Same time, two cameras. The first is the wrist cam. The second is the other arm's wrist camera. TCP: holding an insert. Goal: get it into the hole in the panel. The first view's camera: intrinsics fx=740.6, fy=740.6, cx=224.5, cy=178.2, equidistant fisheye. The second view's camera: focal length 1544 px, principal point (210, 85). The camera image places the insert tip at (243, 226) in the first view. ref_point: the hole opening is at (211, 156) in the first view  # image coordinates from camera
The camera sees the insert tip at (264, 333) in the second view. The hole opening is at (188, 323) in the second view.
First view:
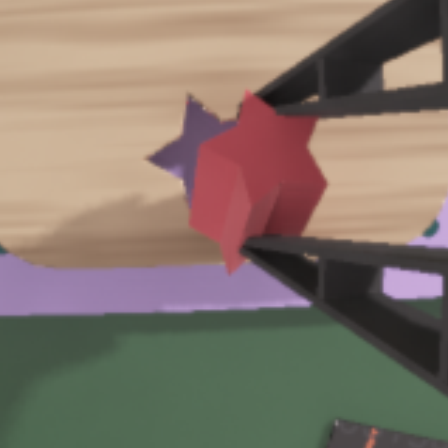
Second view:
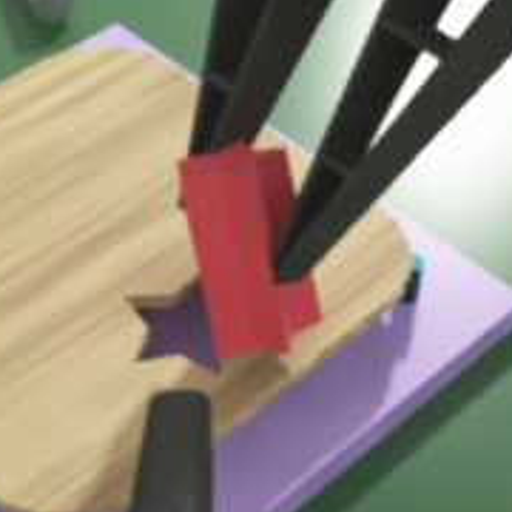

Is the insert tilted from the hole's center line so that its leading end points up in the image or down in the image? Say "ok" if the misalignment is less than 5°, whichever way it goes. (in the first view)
down
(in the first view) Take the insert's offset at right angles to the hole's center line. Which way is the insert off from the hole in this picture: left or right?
right
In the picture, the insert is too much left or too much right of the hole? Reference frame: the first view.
Too much right
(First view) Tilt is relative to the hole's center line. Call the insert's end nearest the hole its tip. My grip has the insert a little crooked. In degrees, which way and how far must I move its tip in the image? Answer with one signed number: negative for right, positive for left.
-4.1°
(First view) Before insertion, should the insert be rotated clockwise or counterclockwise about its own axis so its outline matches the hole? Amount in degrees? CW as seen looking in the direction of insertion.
counterclockwise, 2.3°
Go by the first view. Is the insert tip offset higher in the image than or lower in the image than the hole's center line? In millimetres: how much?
lower, 14 mm
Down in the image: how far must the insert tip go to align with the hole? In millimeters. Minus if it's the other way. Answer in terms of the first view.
-14
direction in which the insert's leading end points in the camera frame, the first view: [-0.10, 0.43, 0.90]
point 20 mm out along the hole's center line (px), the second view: (189, 246)
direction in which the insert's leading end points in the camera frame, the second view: [0.21, 0.93, 0.29]
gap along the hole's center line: 4 mm
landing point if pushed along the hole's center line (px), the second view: (263, 349)
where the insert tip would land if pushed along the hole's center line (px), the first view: (242, 225)
